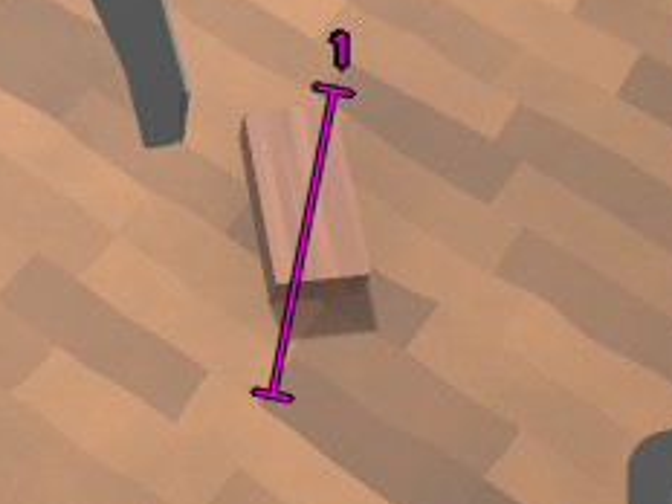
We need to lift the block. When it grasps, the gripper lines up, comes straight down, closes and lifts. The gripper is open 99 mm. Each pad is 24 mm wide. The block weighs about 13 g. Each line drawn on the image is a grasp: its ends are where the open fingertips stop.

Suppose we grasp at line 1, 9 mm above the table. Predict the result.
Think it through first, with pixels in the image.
Open fingertips: (272, 395) and (333, 90)
Way in: clear.
The fingers overlap it by 5 mm from their tips.
Width at the pads: 60 mm
Once gripped, the pads press on it head-on.
Weight: about 13 g
Center of mass: (301, 202), 2 mm horizontally from the middle of where it's gripped
The pads can hold that.
Answer: It's held firmly, and lifts cleanly.
